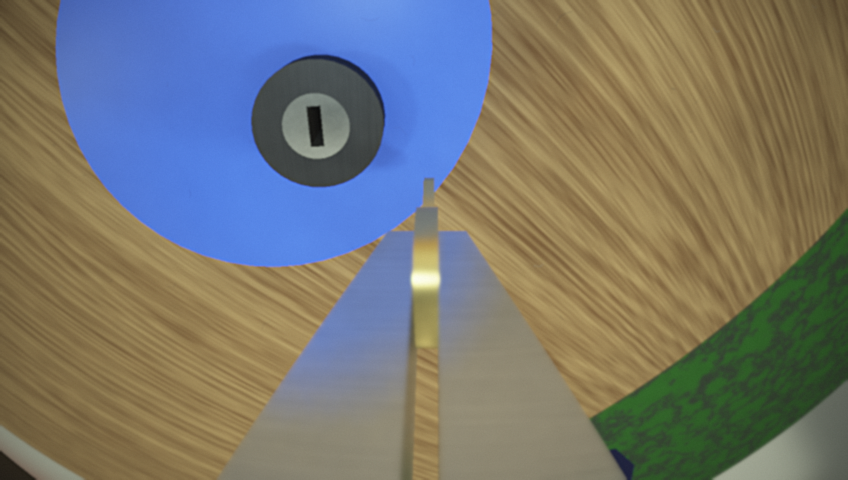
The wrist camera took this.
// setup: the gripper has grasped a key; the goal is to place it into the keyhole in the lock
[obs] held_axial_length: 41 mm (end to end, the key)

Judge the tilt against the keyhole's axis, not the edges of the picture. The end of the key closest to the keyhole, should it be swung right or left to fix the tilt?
It should be swung left.
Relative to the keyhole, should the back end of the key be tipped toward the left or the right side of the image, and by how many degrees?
Toward the right side, 4 degrees
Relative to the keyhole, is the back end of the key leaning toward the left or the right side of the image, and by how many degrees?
Toward the left side, 4 degrees
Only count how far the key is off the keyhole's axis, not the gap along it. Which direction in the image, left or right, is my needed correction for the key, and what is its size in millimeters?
Left, 25 mm
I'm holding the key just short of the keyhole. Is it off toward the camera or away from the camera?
It's off away from the camera.
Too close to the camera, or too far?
Too far.
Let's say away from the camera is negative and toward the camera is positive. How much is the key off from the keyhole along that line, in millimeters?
-8 mm
